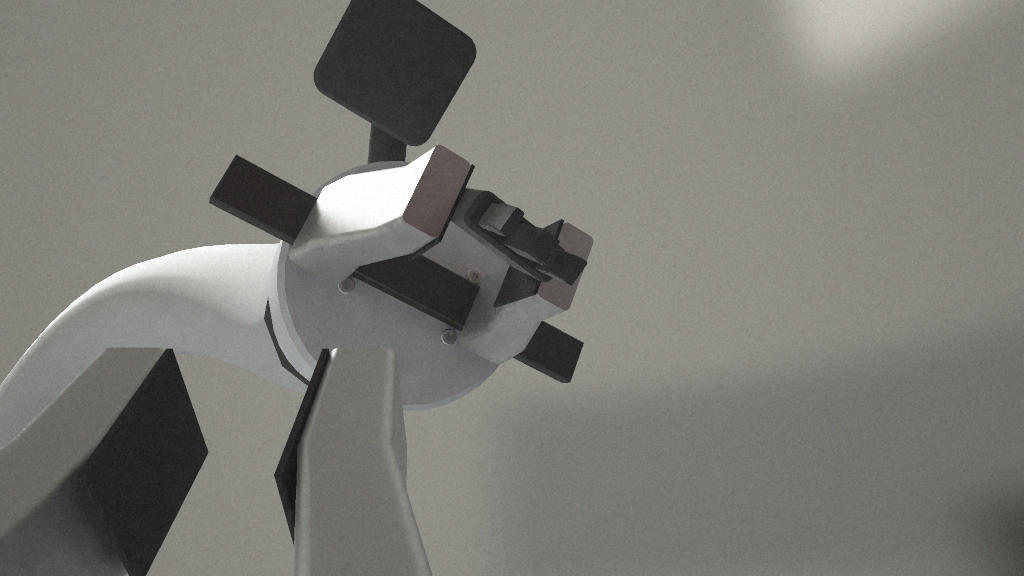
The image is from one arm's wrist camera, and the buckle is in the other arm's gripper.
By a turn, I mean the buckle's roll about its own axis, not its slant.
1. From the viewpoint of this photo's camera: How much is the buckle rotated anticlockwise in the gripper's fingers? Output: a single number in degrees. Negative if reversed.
-7
